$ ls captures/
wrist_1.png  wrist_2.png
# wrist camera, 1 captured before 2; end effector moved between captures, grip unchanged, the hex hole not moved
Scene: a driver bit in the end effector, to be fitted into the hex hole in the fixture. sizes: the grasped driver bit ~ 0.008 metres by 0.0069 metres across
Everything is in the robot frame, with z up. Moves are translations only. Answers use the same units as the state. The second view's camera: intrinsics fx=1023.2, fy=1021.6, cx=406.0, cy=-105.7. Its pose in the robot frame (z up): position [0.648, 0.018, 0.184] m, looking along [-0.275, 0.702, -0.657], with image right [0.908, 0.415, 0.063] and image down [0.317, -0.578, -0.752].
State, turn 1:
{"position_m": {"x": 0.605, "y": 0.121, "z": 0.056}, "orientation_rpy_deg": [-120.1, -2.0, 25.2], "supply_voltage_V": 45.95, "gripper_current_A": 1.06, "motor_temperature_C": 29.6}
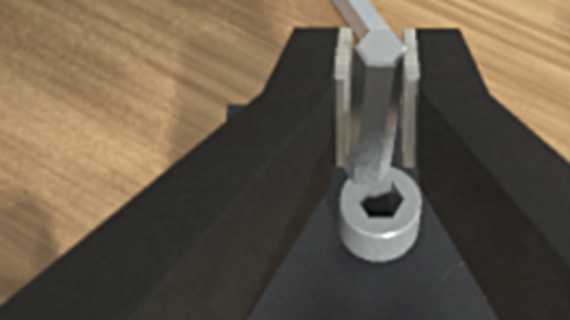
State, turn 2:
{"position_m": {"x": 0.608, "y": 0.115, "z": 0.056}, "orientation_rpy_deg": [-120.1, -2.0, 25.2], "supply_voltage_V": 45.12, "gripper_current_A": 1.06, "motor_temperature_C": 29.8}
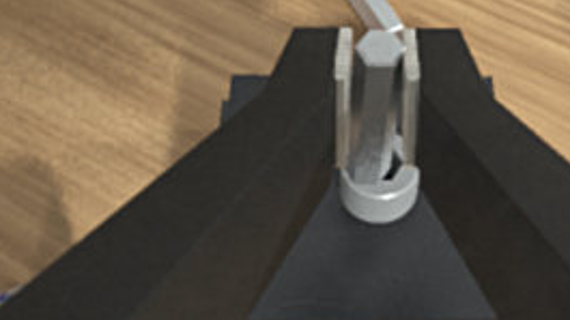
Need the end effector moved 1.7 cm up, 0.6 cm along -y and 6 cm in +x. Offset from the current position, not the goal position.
{"x": 0.060, "y": -0.006, "z": 0.017}
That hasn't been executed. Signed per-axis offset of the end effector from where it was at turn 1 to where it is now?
{"x": 0.003, "y": -0.006, "z": 0.000}
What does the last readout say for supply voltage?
45.12 V
